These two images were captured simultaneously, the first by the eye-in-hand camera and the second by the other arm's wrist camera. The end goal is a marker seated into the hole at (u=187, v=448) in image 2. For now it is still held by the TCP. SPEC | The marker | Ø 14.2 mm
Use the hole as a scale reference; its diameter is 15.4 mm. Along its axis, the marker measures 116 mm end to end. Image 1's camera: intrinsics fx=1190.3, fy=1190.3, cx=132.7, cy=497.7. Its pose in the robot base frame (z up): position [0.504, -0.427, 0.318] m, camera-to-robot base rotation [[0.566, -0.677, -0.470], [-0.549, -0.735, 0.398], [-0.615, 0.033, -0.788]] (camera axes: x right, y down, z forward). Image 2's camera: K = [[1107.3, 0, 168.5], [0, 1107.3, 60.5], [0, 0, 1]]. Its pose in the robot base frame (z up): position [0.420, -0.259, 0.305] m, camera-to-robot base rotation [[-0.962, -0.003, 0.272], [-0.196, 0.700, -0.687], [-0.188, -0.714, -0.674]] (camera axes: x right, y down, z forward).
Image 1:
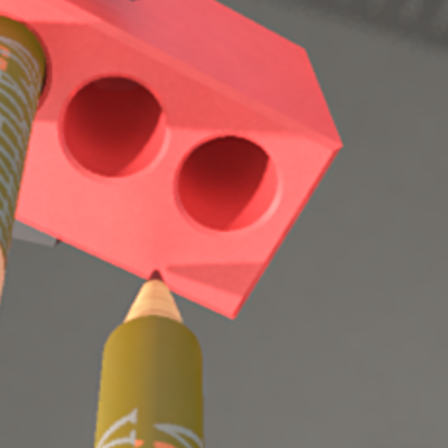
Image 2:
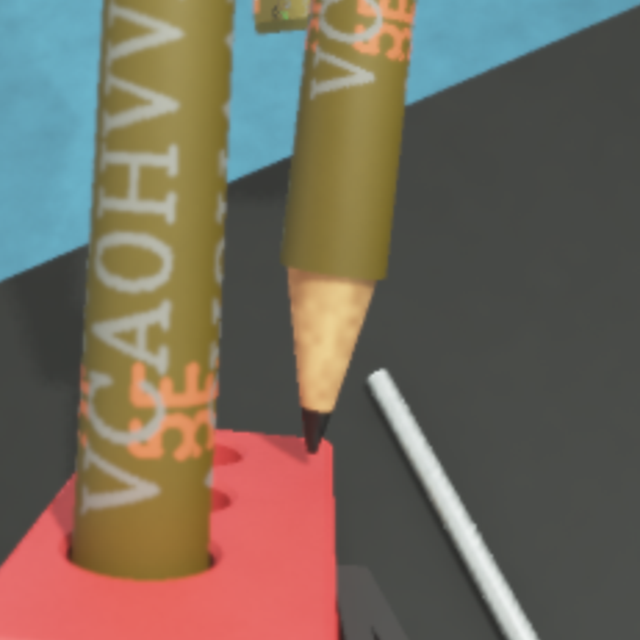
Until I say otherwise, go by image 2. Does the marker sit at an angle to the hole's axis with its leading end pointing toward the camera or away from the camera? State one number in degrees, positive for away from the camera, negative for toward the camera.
0

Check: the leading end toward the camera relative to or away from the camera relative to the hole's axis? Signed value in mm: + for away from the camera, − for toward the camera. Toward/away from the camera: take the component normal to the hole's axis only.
-4.6

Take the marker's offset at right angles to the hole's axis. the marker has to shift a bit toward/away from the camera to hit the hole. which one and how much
away, 4.6 mm

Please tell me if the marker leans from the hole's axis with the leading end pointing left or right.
Left

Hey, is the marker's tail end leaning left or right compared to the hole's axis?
Right
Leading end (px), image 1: (156, 272)
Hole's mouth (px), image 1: (227, 186)
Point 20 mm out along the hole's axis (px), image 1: (237, 241)
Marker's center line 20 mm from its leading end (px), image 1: (153, 341)
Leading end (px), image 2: (311, 452)
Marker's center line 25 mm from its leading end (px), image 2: (333, 263)
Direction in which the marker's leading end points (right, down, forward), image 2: [-0.12, 0.99, -0.06]
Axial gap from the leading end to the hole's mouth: 1.9 mm
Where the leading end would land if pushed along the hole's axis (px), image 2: (310, 467)
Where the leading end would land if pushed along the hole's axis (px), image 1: (155, 267)

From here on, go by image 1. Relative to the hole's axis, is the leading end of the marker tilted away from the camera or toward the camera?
Toward

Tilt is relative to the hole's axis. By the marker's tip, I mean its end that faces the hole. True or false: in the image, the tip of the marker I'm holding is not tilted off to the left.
True

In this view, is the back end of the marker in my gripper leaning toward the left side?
Yes
